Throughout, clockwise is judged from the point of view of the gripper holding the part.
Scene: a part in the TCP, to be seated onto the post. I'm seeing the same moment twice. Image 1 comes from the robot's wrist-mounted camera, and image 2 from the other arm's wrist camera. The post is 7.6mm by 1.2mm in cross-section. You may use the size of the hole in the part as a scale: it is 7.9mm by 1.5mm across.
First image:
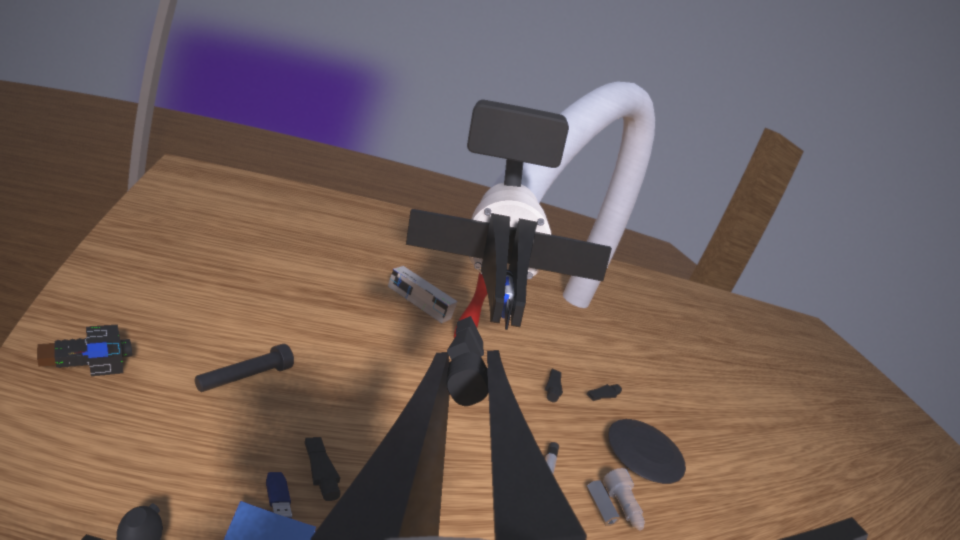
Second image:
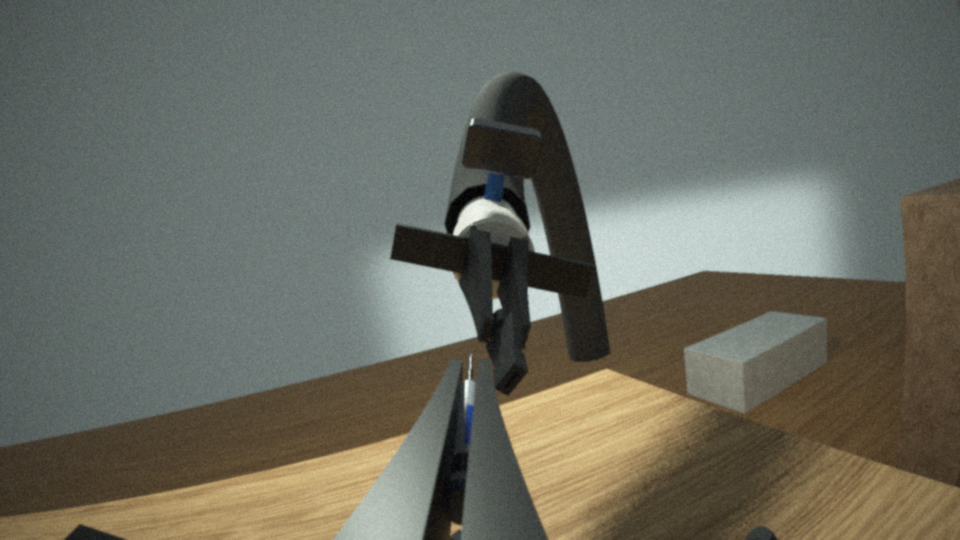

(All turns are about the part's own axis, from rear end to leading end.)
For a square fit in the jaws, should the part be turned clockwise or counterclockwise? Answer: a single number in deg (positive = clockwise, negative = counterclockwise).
21.8
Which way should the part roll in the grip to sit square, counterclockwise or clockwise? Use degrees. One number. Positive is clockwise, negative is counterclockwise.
21.8
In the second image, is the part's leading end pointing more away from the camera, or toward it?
toward
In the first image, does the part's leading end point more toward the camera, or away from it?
away
